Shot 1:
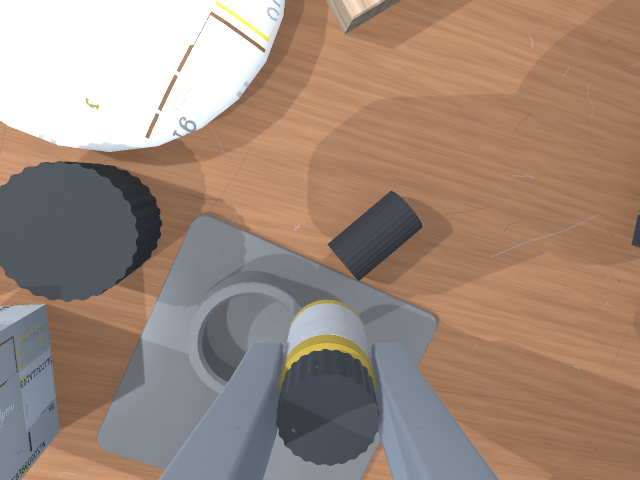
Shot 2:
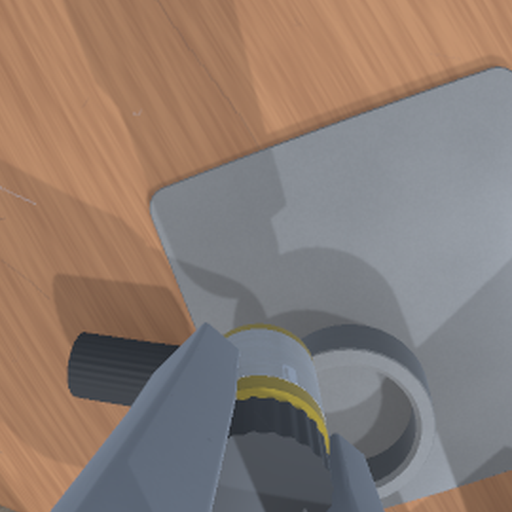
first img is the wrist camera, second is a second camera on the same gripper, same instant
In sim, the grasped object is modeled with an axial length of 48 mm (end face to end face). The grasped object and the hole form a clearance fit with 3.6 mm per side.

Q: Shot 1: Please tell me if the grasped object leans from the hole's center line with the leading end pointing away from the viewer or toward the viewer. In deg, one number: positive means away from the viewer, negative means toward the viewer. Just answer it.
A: -3

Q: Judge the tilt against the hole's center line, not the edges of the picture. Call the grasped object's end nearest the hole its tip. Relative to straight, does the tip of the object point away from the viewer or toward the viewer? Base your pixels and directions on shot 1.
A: toward

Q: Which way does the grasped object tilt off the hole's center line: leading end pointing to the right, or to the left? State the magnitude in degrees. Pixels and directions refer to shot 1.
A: 8° right

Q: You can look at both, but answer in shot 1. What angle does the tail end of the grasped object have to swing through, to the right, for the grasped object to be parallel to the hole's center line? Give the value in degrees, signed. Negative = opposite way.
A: 8
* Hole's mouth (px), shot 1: (251, 343)
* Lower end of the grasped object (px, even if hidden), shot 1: (327, 333)
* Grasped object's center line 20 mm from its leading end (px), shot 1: (327, 362)
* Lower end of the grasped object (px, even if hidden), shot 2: (258, 372)
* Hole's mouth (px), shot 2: (347, 431)
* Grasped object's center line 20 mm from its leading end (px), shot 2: (259, 414)
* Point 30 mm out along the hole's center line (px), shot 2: (343, 501)
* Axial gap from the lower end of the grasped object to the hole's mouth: 2.7 mm
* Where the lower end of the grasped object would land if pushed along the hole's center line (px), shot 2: (260, 368)
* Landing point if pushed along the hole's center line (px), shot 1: (326, 330)
